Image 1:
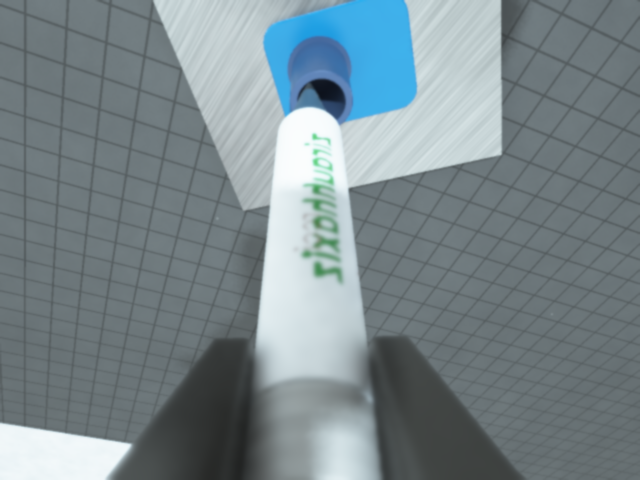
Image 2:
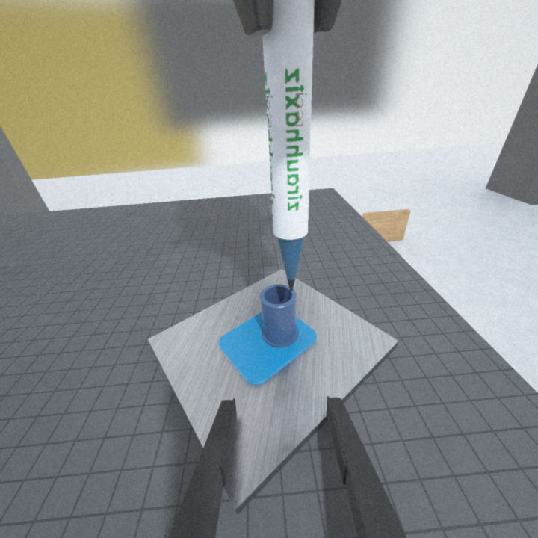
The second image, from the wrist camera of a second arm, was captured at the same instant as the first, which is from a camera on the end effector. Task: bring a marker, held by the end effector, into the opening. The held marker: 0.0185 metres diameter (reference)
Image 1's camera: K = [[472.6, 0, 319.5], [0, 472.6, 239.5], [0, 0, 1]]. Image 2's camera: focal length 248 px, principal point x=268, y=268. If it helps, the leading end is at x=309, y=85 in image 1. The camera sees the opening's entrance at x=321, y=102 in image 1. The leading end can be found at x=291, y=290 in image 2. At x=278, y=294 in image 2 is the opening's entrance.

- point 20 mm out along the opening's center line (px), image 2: x=276, y=270
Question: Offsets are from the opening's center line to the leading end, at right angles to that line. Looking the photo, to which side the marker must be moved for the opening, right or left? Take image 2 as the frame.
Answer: Left
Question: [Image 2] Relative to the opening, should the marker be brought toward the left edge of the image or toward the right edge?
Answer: It should be brought toward the left edge.
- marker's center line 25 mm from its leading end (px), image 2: x=290, y=256
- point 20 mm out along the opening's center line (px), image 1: x=322, y=125
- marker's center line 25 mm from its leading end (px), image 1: x=309, y=115
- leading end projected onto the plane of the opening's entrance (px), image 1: x=309, y=75
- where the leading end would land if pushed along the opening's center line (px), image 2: x=291, y=301
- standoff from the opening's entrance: 9.8 mm
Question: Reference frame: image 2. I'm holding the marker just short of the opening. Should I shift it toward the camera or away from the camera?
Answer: I should shift it away from the camera.
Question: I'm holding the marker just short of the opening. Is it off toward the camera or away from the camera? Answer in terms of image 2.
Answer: It's off toward the camera.
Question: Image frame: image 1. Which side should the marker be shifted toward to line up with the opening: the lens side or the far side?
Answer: the far side
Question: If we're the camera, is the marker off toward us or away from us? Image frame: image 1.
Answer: toward us
